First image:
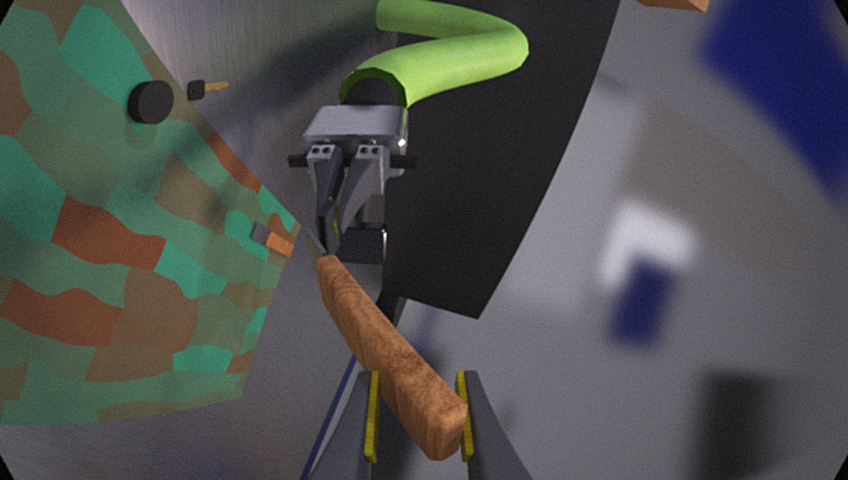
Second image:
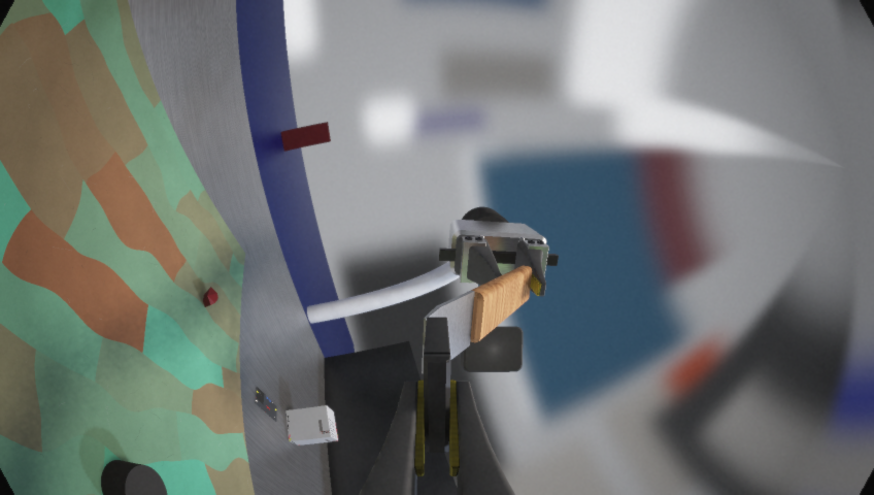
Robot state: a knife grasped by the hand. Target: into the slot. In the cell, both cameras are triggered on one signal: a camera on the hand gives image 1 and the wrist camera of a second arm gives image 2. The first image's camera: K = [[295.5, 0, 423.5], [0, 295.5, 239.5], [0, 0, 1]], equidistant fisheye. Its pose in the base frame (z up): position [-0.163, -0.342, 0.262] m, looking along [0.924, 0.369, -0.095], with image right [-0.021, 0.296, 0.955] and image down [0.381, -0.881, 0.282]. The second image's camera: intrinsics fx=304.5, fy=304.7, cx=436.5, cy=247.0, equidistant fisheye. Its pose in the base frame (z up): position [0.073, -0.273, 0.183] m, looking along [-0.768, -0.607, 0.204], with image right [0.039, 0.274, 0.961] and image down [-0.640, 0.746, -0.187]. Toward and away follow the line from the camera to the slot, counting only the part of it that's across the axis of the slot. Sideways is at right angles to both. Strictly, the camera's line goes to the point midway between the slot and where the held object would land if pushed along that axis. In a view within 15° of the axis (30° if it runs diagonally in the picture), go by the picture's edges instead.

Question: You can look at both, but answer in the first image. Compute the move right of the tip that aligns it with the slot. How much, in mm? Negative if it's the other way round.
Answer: 4.1

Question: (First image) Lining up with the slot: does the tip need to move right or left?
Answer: right

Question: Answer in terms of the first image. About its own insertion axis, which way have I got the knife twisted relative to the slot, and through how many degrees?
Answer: Counterclockwise, through 3 degrees.

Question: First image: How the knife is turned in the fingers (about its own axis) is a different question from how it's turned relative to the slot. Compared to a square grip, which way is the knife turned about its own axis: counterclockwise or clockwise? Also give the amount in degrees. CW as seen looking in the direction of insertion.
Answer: 0°

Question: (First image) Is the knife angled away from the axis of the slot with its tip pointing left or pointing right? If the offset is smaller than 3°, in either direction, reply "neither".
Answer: left

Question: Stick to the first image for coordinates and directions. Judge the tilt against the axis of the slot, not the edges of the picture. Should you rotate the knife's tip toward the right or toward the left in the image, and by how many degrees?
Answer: Toward the right, 25°
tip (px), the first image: [308, 247]
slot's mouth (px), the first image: [323, 239]
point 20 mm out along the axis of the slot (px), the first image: [311, 256]
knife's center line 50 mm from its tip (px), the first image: [340, 297]
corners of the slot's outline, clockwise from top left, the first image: [317, 216], [324, 216], [328, 261], [322, 261]
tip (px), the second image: [423, 347]
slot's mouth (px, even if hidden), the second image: [436, 361]
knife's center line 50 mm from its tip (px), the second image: [484, 309]
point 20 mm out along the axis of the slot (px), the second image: [436, 335]
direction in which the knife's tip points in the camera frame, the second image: [-0.54, 0.09, -0.84]
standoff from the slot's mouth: 11.7 mm
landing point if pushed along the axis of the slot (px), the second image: [422, 363]
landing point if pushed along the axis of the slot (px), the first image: [315, 237]
